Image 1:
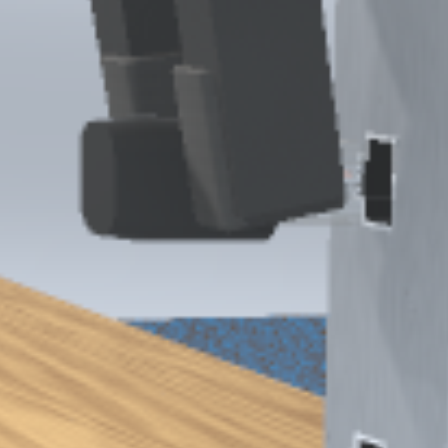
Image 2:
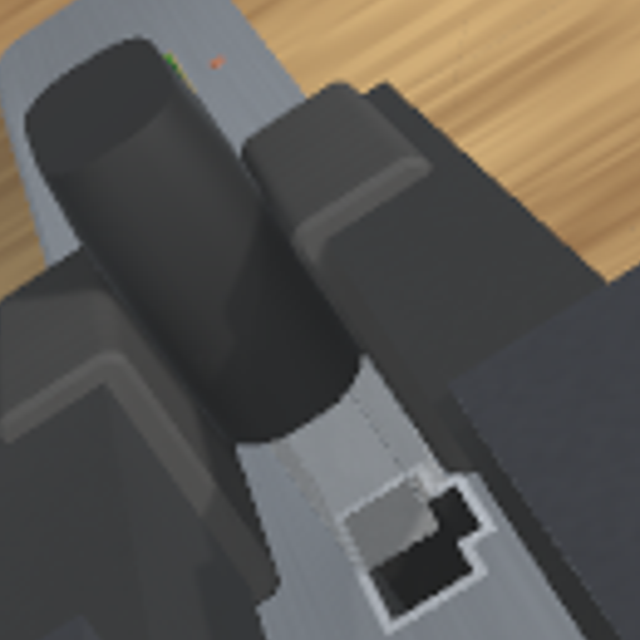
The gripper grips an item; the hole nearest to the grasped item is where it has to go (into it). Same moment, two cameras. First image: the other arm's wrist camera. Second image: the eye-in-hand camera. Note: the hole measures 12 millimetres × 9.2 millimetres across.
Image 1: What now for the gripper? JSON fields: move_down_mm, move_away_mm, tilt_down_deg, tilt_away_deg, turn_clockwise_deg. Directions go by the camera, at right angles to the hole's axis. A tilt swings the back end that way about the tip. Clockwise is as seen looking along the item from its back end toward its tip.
{"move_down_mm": 0.0, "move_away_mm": 0.0, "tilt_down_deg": 0, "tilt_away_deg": -1, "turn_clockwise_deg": 0}
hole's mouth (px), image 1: (379, 182)
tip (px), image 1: (352, 181)
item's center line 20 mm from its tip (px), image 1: (229, 180)
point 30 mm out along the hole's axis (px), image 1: (195, 179)
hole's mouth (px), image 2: (404, 544)
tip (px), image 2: (375, 504)
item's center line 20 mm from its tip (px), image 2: (242, 313)
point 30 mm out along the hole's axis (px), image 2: (202, 261)
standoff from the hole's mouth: 4.6 mm
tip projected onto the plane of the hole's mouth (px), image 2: (404, 544)
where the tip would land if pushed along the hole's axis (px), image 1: (379, 182)
